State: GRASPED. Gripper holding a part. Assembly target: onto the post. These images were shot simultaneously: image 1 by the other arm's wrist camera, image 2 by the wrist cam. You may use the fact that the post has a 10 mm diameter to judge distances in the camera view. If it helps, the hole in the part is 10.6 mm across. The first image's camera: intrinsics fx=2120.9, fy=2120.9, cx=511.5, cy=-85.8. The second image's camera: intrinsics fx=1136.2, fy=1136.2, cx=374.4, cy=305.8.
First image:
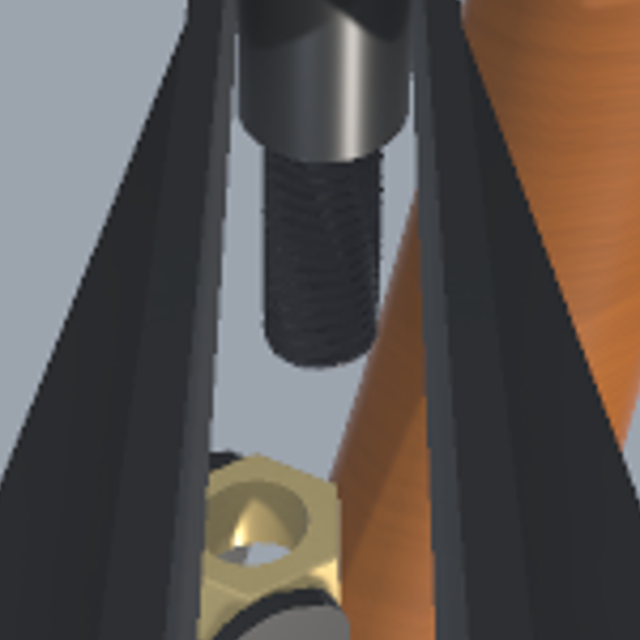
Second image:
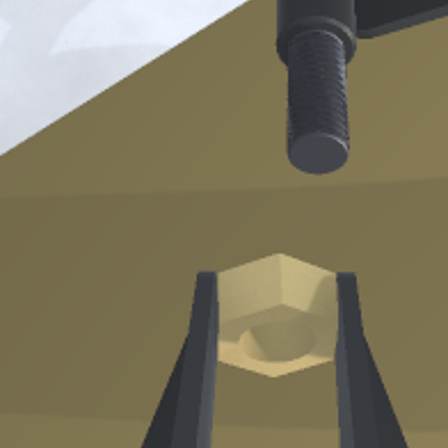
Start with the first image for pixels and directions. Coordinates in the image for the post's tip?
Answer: (320,331)

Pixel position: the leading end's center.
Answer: (252,521)

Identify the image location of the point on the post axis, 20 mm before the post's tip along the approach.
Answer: (318,492)

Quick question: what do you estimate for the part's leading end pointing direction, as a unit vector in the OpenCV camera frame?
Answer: [0.03, -0.86, -0.51]

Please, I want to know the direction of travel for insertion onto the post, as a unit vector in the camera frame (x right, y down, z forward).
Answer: [0.06, -0.84, -0.55]

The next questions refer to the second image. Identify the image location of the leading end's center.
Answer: (275,291)

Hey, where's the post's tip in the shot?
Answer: (318,155)

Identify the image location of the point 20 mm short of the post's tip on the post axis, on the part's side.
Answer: (320,257)

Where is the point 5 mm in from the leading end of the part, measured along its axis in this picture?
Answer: (276,320)

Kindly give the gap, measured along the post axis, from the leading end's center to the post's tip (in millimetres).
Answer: 28.7 mm

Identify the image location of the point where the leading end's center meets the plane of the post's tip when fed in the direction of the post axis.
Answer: (276,138)

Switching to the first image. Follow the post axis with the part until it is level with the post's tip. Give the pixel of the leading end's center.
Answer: (249,297)

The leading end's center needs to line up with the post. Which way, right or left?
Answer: right

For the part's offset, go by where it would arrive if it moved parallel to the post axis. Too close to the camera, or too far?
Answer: Too far.

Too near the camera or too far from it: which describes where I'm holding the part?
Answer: Too far from it.

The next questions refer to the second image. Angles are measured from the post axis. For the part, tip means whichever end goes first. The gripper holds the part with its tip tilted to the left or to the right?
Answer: The tip is tilted to the left.

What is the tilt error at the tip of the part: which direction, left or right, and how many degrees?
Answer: Left, 3°
